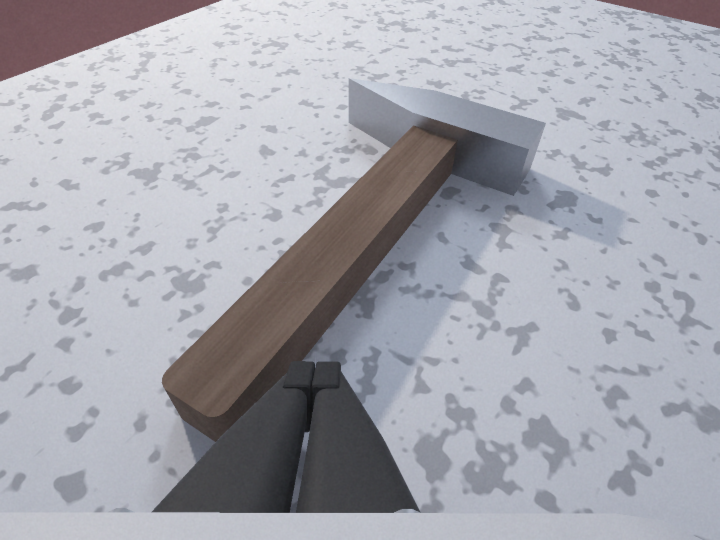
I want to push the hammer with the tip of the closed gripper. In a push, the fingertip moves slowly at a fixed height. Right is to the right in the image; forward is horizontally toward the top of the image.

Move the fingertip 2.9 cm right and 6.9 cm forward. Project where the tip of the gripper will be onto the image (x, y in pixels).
(402, 223)

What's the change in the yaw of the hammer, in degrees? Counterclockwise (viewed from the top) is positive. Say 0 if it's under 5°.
0
